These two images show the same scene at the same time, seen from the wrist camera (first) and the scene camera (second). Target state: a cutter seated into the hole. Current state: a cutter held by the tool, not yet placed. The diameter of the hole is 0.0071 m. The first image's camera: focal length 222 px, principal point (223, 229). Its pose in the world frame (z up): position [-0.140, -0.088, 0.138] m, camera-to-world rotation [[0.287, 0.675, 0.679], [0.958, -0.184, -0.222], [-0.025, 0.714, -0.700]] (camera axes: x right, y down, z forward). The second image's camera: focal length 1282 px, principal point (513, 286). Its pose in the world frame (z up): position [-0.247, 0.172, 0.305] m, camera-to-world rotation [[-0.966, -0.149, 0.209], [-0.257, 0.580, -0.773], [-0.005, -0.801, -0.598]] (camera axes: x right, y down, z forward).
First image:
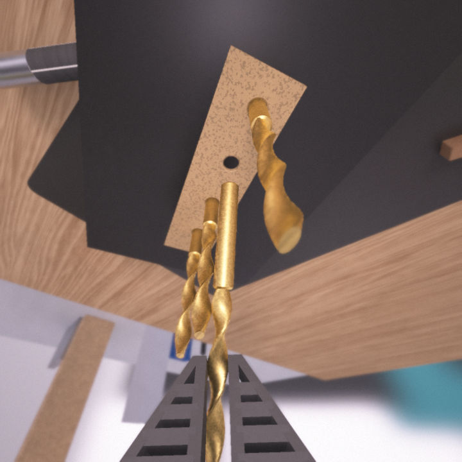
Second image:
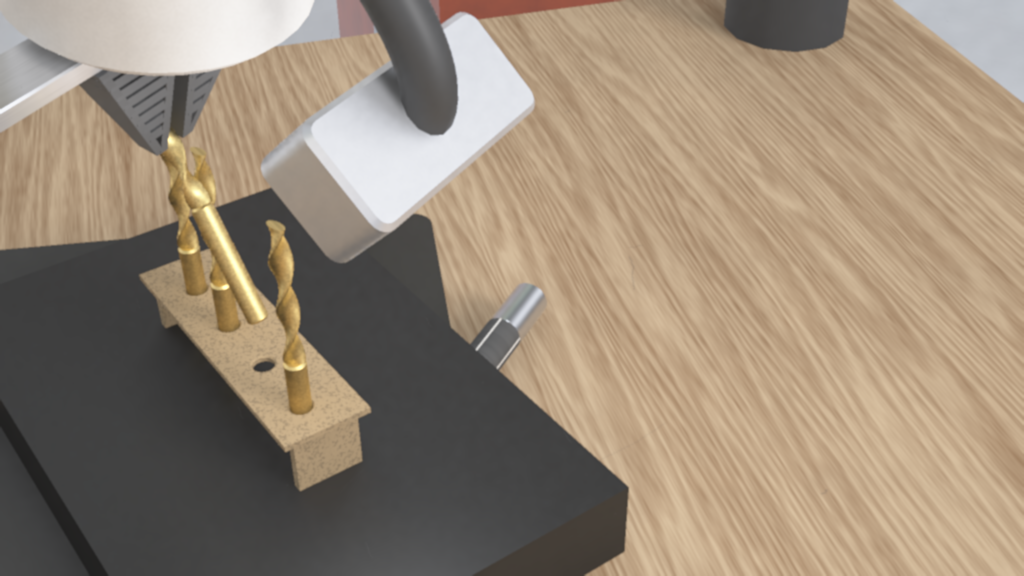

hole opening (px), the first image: (231, 164)
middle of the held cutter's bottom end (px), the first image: (230, 185)
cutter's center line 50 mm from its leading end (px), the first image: (220, 325)
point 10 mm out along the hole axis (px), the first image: (231, 176)
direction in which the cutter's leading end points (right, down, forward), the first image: [0.07, -0.96, 0.28]
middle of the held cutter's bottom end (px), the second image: (259, 320)
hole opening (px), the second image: (263, 363)
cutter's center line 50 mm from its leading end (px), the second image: (183, 170)
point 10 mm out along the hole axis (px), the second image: (259, 338)
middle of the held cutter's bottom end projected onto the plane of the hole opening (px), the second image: (265, 363)
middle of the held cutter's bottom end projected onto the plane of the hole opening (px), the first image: (230, 162)
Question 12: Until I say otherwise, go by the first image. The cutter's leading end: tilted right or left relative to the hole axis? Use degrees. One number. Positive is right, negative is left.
3.1
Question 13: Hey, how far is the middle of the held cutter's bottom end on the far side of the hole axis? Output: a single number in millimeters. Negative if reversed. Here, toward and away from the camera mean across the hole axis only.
-0.7
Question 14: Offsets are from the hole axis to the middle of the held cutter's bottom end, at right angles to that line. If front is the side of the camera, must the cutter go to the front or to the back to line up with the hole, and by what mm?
To the back, 0.7 mm.
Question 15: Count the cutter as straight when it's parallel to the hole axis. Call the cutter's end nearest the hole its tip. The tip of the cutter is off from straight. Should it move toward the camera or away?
away
